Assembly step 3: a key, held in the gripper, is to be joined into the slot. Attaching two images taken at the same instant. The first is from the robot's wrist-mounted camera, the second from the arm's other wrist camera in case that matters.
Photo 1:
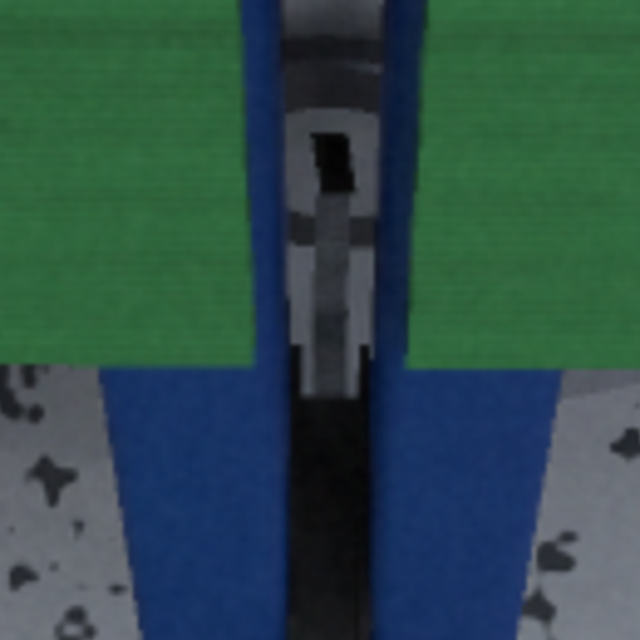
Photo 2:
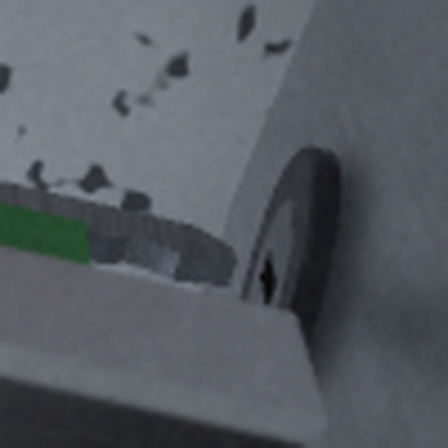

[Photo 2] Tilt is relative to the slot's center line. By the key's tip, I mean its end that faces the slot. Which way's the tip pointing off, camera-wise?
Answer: Away from the camera.
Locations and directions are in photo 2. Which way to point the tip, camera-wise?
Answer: Toward the camera.
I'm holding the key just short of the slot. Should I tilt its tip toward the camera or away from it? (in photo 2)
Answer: Toward the camera.
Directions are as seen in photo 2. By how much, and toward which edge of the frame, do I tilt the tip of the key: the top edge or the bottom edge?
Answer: 4° toward the bottom edge
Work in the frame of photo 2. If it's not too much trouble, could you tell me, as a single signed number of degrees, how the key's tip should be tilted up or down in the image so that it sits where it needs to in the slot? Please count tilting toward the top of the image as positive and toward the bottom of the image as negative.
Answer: -4°
